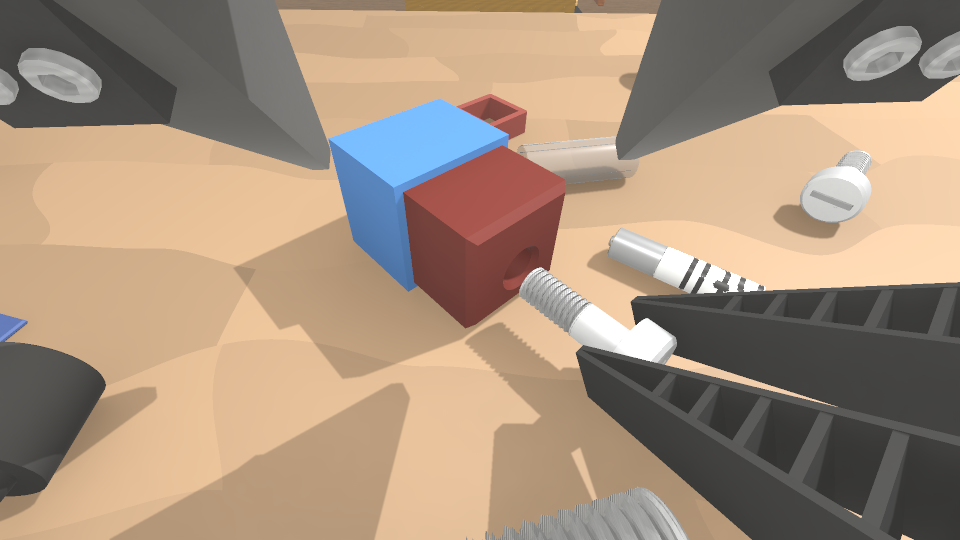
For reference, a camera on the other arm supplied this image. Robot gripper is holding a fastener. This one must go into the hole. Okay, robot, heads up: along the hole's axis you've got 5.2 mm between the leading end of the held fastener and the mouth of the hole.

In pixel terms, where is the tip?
(531, 282)
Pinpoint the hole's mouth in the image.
(521, 268)
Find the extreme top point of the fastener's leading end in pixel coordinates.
(542, 267)
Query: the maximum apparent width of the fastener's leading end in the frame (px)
36 px
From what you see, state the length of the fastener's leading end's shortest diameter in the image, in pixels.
15 px
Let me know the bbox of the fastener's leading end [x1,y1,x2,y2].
[518, 267, 543, 296]
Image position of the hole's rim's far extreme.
(528, 273)
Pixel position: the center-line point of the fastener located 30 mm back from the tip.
(626, 353)
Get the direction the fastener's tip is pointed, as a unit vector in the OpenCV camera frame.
[-0.68, -0.54, 0.50]
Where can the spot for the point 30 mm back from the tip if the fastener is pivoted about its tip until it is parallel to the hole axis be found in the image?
(627, 353)
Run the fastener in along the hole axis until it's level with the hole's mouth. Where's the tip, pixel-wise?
(517, 271)
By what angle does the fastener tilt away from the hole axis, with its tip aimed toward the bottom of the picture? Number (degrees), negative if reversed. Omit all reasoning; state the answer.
0
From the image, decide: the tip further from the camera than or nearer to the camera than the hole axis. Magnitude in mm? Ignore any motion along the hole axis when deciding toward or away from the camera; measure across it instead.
nearer, 1.1 mm
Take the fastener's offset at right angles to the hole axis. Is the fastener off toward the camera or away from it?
toward
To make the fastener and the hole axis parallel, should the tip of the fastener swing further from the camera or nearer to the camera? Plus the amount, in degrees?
0°
